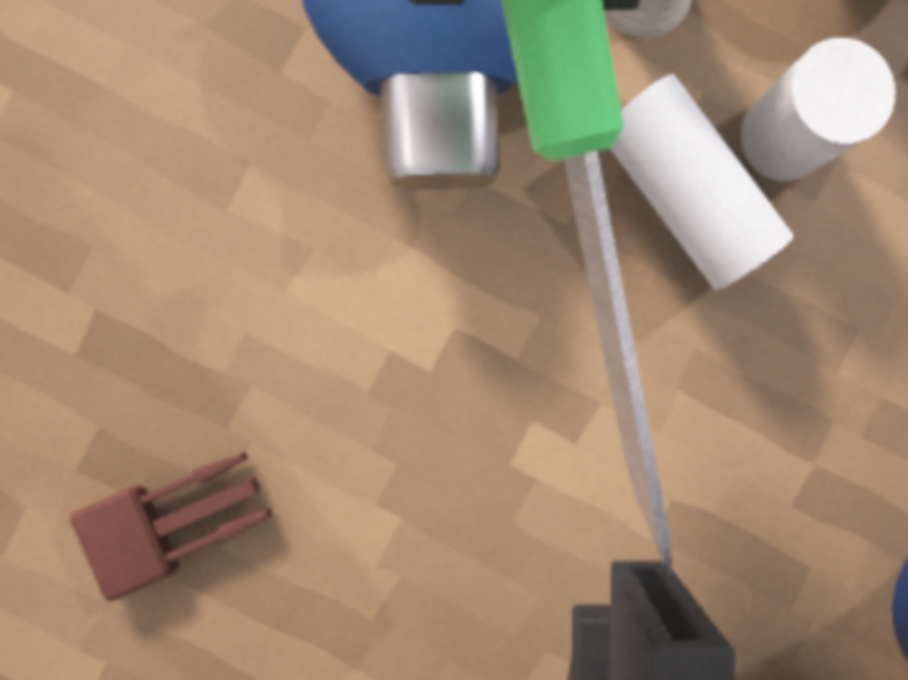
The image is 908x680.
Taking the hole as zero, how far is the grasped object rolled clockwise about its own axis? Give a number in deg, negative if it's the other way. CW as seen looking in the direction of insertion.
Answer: 0
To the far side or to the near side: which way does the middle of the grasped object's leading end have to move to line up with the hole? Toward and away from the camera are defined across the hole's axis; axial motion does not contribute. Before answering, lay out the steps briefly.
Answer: Tip at (652, 532), hole at (661, 596)
Gap along the axis ≈ 3.6 mm
Pushed straight in, it lands at (652, 554)
Its miss has a component of 40.8 px to the far side
Scale that way ≈ 1.97 px/mm
Offset = 40.8 / 1.97 = 20.7 mm
So: Near side
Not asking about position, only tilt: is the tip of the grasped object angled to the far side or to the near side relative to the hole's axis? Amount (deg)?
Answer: 19 degrees to the far side
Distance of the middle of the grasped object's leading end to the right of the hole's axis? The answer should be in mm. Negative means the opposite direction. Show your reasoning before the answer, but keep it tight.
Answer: Tip at (652, 532), hole at (661, 596)
Gap along the axis ≈ 3.6 mm
Pushed straight in, it lands at (652, 554)
Its miss has a component of 10.3 px left
Scale that way ≈ 6.95 px/mm
Offset = 10.3 / 6.95 = 1.5 mm
So: -1.5
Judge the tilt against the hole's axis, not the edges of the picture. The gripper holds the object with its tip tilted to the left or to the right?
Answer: The tip is tilted to the right.
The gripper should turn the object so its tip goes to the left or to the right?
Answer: So the tip goes to the left.
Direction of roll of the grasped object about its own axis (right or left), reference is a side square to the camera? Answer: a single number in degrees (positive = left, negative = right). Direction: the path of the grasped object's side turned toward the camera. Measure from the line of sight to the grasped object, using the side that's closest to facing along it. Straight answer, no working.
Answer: -7
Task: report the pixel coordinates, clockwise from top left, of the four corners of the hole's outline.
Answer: (631, 565), (653, 565), (703, 639), (673, 638)
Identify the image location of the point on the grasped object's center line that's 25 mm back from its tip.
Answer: (624, 388)
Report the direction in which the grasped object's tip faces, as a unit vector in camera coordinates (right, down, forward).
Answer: [0.22, 0.94, 0.25]
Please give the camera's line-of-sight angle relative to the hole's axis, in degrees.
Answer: 72
